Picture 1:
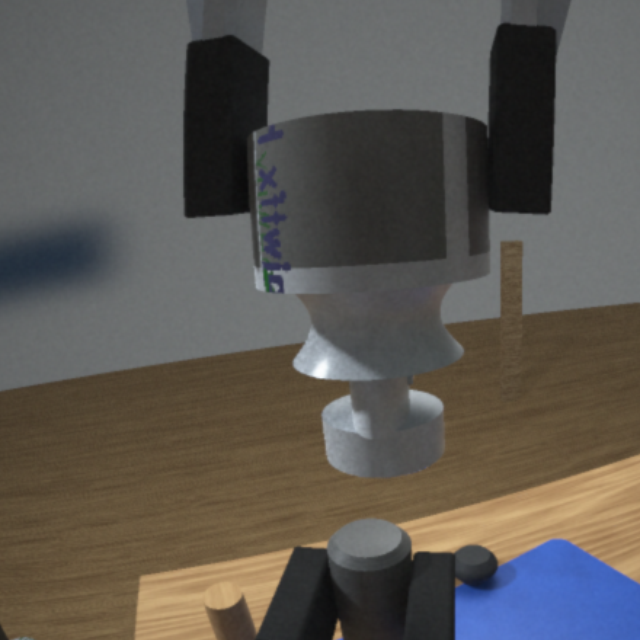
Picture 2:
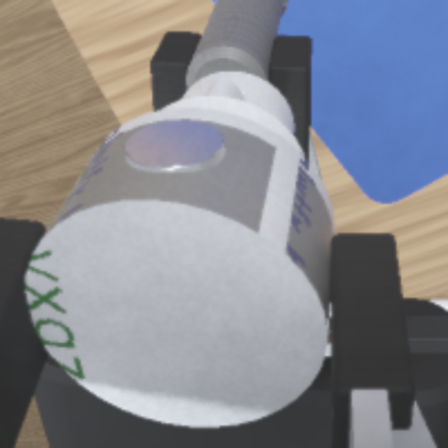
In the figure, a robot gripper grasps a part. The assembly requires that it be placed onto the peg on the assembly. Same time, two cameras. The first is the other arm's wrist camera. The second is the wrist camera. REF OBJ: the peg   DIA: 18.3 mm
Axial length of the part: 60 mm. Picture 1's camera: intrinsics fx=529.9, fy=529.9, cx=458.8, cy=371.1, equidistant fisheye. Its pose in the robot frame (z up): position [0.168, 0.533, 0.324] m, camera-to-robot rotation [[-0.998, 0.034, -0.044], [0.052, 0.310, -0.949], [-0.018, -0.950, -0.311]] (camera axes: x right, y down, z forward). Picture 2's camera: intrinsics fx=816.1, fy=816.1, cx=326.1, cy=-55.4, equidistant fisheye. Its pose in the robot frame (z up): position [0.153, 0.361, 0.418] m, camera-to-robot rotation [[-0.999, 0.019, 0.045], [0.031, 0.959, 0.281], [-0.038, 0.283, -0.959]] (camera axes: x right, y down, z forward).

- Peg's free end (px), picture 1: (368, 537)
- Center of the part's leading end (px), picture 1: (385, 450)
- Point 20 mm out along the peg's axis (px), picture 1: (360, 453)
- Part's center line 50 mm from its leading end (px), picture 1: (368, 187)
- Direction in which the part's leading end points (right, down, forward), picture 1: [0.03, 0.96, 0.29]
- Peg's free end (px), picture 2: (225, 87)
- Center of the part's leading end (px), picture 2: (235, 124)
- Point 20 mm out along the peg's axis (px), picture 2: (211, 131)
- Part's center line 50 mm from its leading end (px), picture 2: (185, 282)
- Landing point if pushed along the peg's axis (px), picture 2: (246, 80)
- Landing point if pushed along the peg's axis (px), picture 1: (391, 532)

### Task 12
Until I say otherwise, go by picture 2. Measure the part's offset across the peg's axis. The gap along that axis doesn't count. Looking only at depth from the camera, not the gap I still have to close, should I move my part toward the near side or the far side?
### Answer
Toward the far side.

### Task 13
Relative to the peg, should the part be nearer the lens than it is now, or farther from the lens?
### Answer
Farther
